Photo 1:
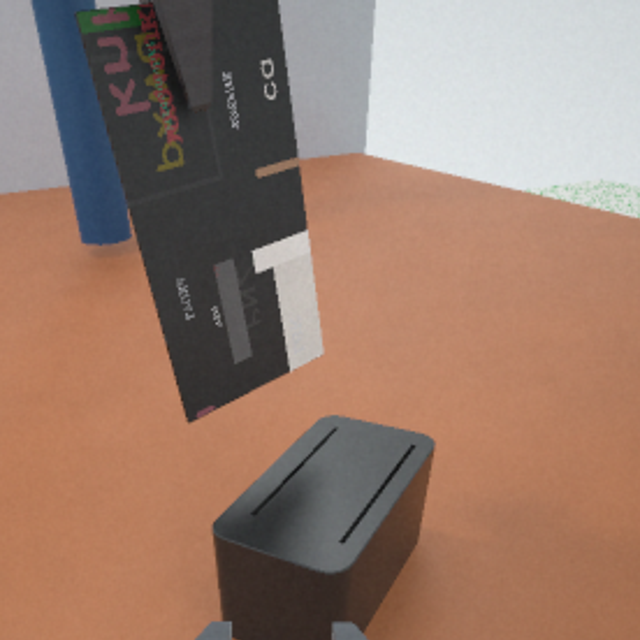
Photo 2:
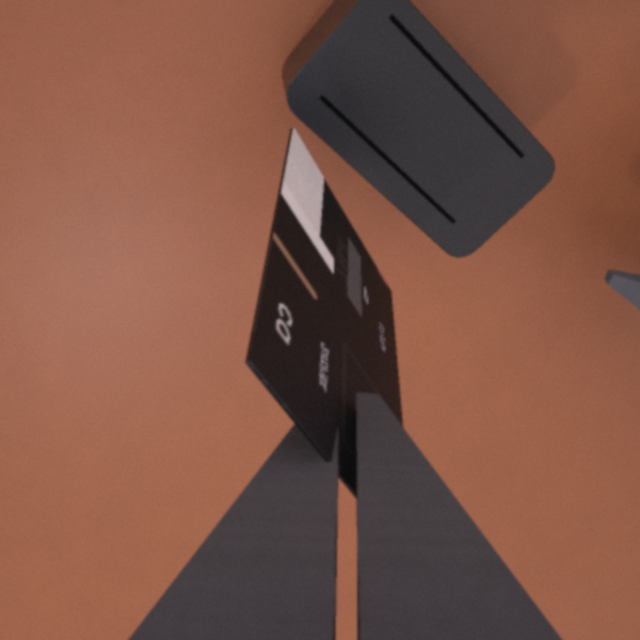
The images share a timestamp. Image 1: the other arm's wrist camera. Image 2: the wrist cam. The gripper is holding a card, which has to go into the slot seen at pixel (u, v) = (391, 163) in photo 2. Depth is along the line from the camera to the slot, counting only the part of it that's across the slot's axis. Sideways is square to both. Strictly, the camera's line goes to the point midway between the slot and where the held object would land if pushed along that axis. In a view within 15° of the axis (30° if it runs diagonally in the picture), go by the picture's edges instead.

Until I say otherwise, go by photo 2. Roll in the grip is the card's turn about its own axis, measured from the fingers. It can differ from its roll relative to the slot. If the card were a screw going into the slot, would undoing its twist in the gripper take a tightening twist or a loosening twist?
It would take a tightening twist of 28 degrees.
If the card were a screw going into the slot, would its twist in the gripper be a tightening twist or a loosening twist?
It would be a loosening twist of 28 degrees.
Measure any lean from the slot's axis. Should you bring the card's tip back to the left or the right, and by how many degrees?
The left, 10°
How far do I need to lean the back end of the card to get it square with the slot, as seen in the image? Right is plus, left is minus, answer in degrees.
10°
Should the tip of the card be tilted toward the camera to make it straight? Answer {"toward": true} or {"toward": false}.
{"toward": false}
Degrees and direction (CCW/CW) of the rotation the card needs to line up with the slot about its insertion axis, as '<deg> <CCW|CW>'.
18 CCW
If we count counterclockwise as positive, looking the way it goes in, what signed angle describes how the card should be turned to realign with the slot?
18°
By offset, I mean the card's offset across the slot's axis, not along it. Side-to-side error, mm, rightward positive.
-17 mm
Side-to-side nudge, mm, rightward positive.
17 mm
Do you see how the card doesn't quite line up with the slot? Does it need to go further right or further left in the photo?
It needs to go further right.
